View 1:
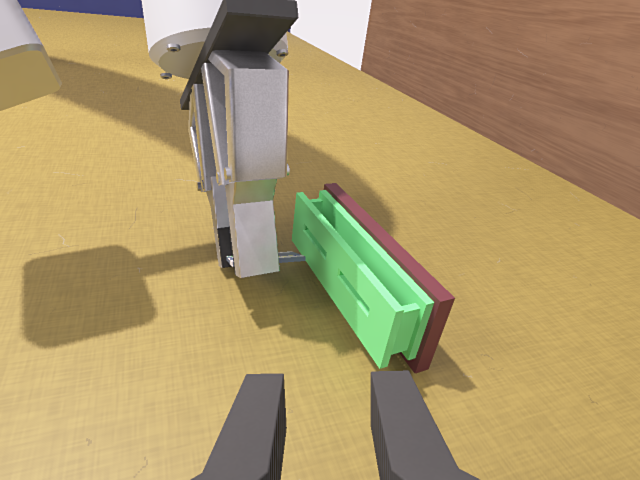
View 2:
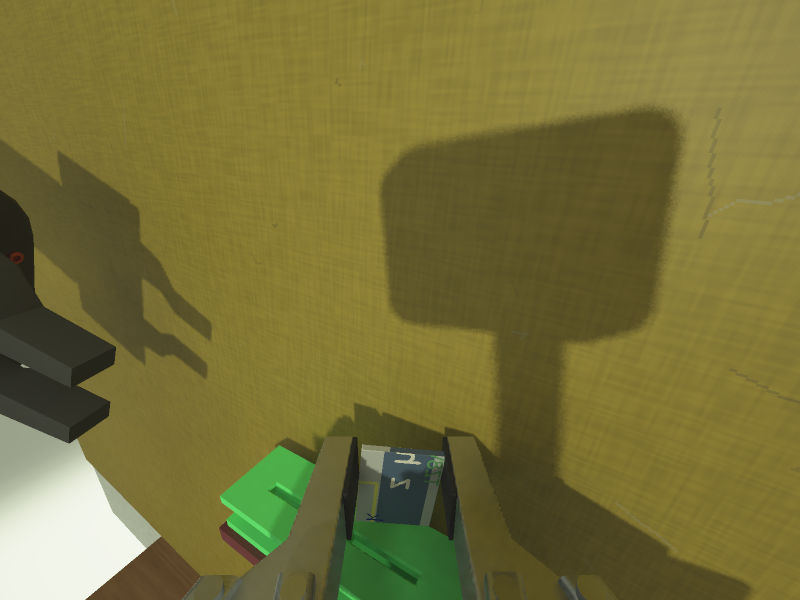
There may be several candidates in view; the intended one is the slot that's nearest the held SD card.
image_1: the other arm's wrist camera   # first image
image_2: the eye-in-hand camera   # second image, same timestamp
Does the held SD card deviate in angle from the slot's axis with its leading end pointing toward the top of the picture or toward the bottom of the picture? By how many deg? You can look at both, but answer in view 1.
Down, 4°
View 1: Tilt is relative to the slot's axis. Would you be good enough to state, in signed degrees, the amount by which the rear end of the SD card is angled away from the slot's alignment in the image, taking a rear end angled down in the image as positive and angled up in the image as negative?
-4°
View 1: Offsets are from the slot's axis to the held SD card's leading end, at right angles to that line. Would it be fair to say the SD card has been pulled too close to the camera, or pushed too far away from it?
pushed
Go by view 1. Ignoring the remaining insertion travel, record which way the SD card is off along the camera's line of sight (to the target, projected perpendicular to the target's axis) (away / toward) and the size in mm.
Away, 3.7 mm
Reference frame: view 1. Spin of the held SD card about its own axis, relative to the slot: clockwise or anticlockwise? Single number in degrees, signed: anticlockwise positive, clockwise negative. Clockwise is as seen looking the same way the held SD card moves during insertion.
29
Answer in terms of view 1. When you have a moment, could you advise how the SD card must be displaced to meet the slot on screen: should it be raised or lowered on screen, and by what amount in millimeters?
Raised, 5.7 mm
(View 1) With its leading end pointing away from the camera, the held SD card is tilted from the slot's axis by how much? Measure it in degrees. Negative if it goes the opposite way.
-6
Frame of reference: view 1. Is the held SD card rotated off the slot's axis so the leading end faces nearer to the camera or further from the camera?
Nearer
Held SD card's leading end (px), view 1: (298, 255)
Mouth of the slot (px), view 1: (314, 241)
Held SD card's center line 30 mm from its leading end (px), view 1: (233, 260)
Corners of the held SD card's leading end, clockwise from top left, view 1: (292, 251), (305, 256), (305, 260), (292, 255)
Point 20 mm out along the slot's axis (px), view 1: (273, 246)
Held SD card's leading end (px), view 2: (392, 520)
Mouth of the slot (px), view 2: (382, 556)
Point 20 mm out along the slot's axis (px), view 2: (381, 511)
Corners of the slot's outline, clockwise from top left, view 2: (353, 532), (419, 573), (415, 583), (348, 540)
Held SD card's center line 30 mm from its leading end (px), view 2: (403, 455)
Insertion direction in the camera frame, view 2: [0.00, 0.93, 0.36]
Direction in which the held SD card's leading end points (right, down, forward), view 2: [-0.11, 0.90, 0.41]
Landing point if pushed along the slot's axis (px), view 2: (392, 536)
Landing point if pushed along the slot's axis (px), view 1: (313, 253)
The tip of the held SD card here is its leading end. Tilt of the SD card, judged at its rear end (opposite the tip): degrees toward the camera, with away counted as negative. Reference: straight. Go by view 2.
4°
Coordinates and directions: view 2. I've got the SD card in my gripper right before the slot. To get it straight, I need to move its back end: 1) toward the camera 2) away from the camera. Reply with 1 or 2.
2
